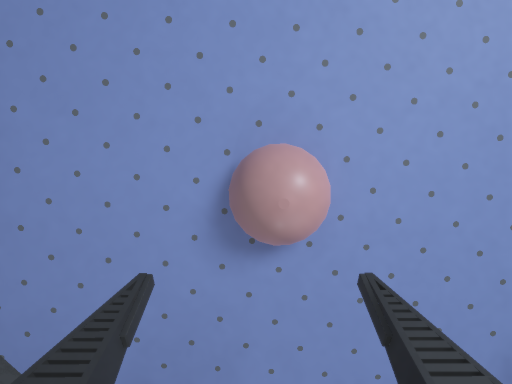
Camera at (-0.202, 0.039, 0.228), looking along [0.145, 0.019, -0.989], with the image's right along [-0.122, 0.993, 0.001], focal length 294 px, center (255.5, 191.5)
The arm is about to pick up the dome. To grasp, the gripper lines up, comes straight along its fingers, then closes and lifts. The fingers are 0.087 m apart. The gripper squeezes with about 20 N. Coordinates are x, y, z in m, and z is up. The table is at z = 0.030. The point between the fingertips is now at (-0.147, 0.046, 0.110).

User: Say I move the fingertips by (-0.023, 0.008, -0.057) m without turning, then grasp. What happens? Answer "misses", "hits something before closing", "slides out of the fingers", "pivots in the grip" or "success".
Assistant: slides out of the fingers

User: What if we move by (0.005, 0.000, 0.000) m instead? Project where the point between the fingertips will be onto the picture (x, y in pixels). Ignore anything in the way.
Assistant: (254, 290)

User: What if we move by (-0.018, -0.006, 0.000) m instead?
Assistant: (247, 235)
